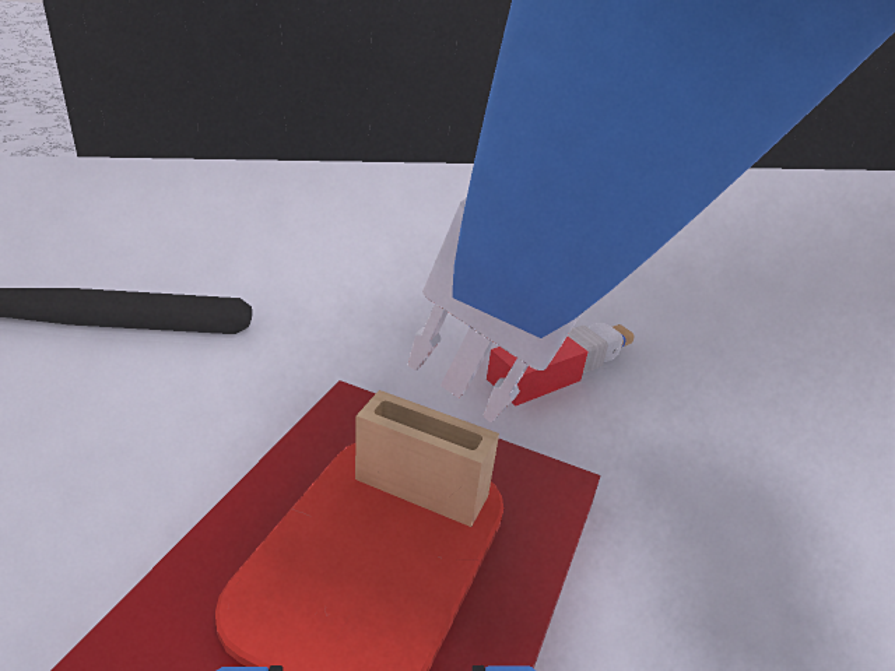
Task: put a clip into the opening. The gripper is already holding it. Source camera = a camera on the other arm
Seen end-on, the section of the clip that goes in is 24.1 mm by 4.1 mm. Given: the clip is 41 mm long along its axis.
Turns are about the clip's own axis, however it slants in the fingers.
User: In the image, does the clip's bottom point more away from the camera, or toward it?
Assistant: away
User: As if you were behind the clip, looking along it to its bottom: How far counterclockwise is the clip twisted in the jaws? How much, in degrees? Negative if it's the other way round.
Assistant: -14
